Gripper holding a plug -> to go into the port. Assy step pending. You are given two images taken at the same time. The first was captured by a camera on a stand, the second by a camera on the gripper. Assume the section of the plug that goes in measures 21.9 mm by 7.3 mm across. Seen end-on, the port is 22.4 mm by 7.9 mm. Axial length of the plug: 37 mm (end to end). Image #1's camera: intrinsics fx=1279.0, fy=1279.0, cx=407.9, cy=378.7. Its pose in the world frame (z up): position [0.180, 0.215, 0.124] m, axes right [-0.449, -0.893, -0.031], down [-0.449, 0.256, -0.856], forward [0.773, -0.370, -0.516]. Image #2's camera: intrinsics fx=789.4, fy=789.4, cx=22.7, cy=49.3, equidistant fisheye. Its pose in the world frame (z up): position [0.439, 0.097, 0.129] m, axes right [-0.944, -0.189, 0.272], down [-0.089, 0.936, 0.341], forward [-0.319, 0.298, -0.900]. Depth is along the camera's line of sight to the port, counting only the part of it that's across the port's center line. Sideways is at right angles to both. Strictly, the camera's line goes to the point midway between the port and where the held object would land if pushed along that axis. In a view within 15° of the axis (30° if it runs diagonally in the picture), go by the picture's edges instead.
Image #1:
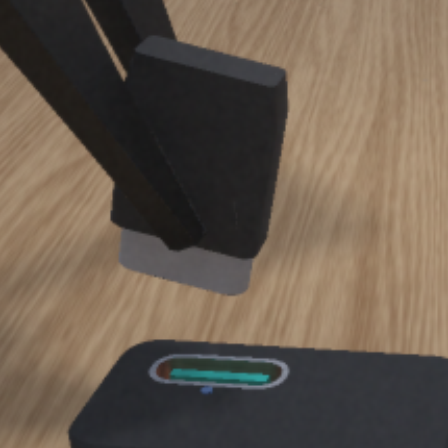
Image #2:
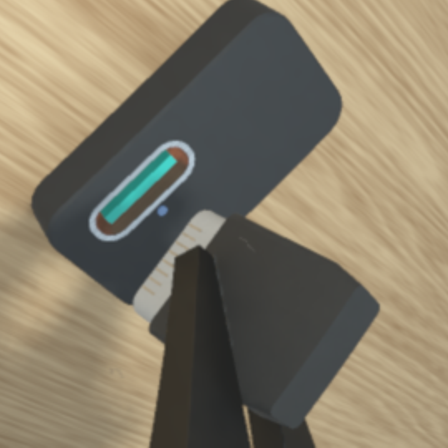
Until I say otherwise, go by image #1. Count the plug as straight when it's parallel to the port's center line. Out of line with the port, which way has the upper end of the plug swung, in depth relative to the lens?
Toward the lens

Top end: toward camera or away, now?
toward

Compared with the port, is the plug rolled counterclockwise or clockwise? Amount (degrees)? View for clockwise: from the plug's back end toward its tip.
Counterclockwise, 1°

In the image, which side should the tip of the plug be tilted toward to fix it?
Right
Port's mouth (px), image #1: [218, 371]
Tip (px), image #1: [184, 273]
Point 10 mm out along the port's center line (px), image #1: [212, 320]
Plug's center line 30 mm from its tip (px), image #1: [206, 104]
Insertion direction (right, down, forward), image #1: [0.03, 0.86, 0.52]
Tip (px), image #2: [176, 264]
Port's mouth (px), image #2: [142, 191]
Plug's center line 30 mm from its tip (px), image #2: [294, 338]
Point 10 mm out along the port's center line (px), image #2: [164, 218]
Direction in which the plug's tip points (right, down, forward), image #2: [-0.43, -0.16, 0.89]
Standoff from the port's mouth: 19.4 mm
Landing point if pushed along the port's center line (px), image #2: [133, 207]
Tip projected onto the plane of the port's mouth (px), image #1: [197, 373]

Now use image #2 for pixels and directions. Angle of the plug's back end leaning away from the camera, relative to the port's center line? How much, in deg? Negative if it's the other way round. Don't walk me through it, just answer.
-2

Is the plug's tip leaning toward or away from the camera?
It's leaning away from the camera.
